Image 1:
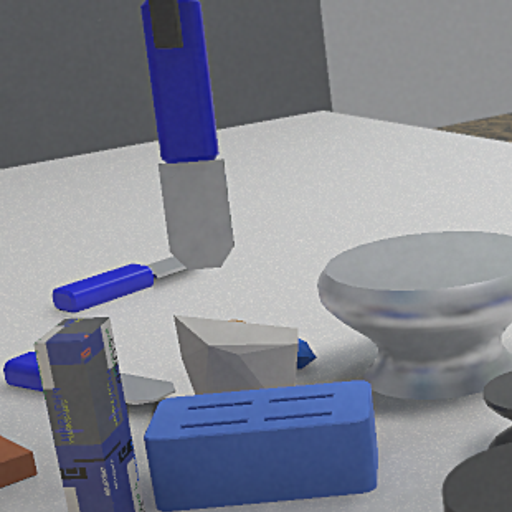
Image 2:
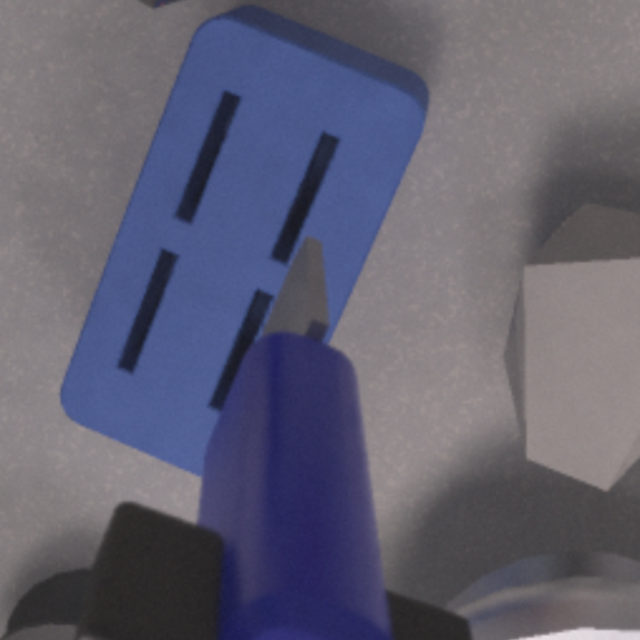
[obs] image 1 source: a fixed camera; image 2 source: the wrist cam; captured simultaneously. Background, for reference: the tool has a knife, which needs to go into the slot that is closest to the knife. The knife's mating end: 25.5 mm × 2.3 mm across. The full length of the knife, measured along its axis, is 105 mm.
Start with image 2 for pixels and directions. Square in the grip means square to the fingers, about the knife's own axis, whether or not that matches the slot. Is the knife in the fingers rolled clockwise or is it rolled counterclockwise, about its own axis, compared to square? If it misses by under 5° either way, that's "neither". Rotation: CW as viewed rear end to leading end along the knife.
neither
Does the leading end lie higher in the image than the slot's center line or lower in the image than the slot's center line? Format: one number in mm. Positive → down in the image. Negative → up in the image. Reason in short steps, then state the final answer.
Leading end at (280,298), slot at (304,198)
Gap along the axis ≈ 57.6 mm
Pushed straight in, it lands at (321,216)
Its miss has a component of 17.3 px down in the image
Scale that way ≈ 5.14 px/mm
Offset = 17.3 / 5.14 = 3.4 mm
So: +3.4
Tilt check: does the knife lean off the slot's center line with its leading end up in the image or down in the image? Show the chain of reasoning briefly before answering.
Leading end at (280,298)
50 mm back along its center line: (280,439)
If it were straight, that would be at (222,416)
The difference has a component of 22.1 px down in the image
At about 8.05 px/mm, that's 22.1 / 8.05 = 2.7 mm
Its rear end leans asin(2.7 / 50) = 3° that way, so its leading end points up in the image
So: up
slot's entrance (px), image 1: (219,405)
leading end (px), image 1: (204,268)
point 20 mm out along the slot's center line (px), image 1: (212,360)
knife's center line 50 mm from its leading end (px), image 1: (188,142)
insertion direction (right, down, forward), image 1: [0.06, 0.93, 0.36]
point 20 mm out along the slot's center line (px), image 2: (290,221)
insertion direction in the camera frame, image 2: [0.13, -0.35, 0.93]
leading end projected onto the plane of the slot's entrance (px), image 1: (225,401)
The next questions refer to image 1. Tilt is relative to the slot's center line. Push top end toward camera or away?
toward
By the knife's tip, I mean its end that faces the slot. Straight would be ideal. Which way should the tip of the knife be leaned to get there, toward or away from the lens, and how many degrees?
Away from the lens, 8°
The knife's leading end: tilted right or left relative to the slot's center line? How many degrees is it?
left, 1°
